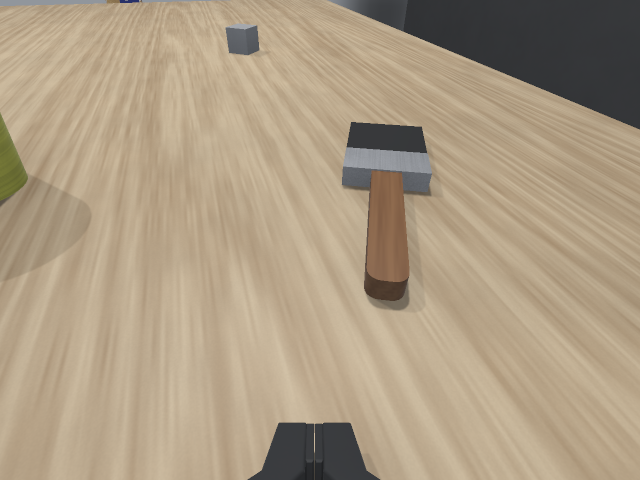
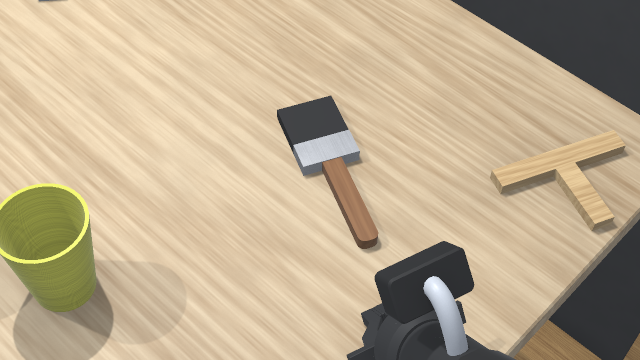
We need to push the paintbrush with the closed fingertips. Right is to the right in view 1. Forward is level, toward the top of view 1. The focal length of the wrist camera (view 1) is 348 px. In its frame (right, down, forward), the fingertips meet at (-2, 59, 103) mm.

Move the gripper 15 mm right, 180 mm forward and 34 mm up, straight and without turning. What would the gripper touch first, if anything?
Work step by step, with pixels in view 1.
Path of the gripper's tip: (314, 439) to (342, 103)
Height above the table: 5 mm to 40 mm
Nothing is in the way.
Answer: Nothing
